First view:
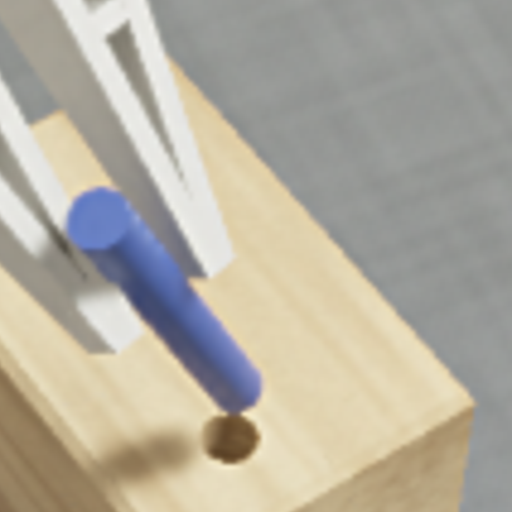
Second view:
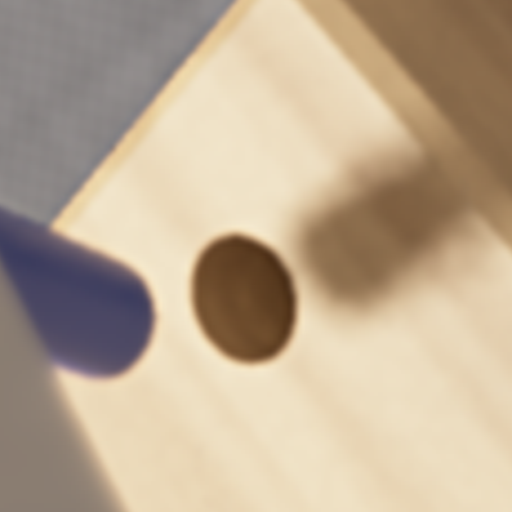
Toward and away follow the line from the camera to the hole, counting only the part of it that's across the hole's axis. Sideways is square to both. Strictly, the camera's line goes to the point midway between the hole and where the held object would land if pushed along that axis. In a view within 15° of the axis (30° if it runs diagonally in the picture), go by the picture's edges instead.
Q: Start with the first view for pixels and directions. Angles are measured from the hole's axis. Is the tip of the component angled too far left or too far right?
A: Too far right
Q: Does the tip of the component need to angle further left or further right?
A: Further left
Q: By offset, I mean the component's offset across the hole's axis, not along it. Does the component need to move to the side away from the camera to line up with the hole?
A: Yes
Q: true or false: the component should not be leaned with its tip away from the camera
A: true
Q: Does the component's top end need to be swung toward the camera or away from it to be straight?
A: The top end needs to be swung away from the camera.
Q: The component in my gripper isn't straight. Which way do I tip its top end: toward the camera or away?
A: Away from the camera.
